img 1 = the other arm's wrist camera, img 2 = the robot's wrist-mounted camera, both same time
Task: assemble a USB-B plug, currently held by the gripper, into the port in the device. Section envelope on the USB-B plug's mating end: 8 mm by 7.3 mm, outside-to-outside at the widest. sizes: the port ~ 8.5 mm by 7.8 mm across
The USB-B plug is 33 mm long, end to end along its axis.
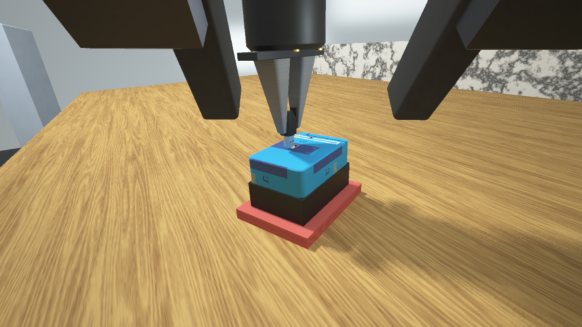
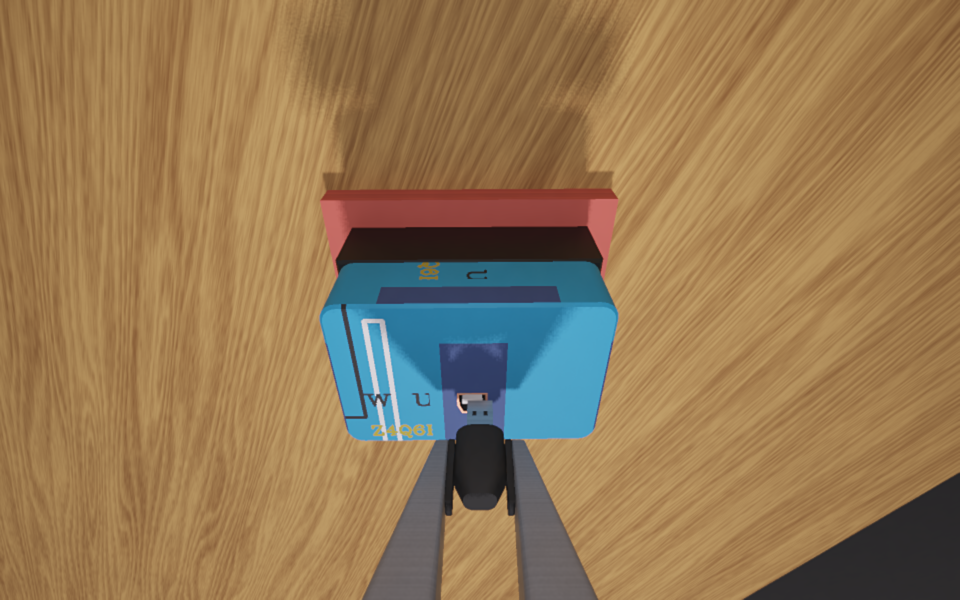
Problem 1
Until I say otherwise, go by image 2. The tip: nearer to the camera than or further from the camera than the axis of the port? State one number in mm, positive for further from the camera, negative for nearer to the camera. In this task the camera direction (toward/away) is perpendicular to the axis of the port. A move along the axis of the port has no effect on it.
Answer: 1.9

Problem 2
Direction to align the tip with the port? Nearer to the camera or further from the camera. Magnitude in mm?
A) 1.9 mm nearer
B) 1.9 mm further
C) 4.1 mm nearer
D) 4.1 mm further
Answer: A
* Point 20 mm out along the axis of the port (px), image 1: [291, 125]
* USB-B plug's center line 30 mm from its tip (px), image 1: [287, 114]
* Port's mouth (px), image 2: [472, 403]
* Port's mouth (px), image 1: [292, 146]
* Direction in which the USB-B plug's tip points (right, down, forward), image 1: [0.04, 0.93, 0.38]
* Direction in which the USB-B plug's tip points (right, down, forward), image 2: [0.00, -0.56, 0.83]
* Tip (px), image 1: [288, 146]
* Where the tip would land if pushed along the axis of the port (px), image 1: [288, 146]
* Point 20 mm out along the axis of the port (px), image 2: [472, 455]
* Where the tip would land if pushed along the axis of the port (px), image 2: [479, 407]
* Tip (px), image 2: [479, 407]

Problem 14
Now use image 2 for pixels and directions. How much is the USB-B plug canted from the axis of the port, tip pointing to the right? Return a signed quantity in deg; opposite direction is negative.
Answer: 1

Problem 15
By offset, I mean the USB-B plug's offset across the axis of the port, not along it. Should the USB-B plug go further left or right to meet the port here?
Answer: left

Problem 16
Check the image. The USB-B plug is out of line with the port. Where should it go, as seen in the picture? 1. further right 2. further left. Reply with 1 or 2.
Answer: 2
